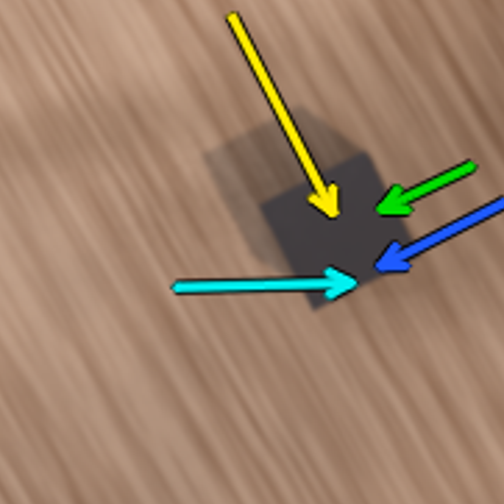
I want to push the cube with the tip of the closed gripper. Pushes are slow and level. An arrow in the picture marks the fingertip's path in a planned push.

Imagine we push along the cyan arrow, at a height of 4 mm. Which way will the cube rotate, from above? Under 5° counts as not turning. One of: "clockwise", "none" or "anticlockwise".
anticlockwise
